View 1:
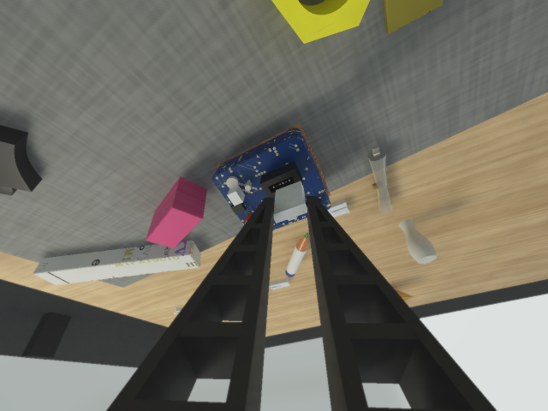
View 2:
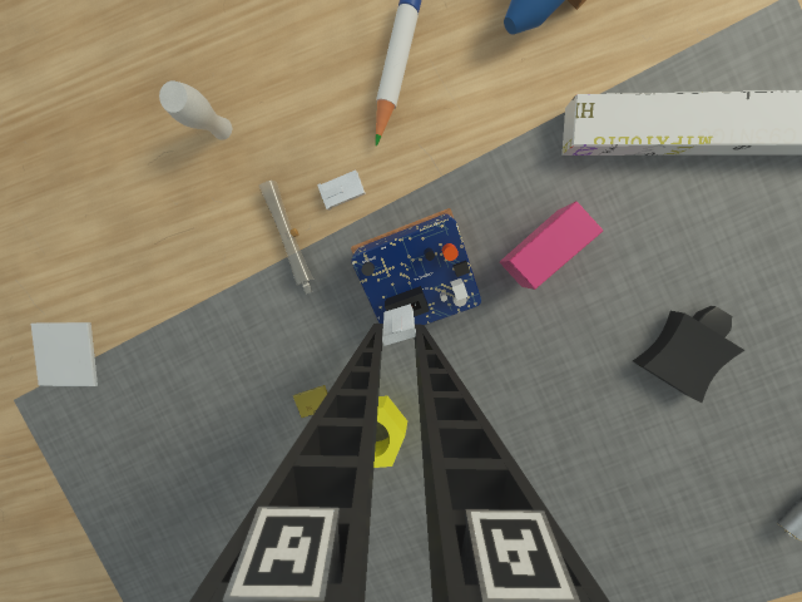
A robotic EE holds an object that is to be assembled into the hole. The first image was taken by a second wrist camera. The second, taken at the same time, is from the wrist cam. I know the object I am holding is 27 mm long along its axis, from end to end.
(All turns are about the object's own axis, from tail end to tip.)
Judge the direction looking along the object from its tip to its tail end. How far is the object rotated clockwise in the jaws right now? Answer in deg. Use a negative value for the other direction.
21
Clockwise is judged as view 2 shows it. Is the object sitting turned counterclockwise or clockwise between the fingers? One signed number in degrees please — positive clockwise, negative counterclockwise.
-21
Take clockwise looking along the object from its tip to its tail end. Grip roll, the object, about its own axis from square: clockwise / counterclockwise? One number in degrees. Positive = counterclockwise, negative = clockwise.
-21
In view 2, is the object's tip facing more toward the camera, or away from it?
Away
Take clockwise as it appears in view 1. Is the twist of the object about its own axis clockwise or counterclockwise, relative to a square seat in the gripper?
Counterclockwise
